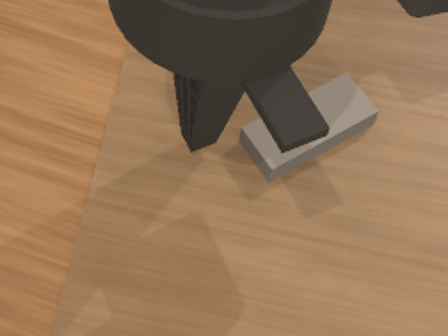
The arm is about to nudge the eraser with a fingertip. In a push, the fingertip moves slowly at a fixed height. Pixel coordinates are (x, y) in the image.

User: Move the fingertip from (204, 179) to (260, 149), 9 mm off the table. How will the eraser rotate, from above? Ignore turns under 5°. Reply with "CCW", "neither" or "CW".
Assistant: neither
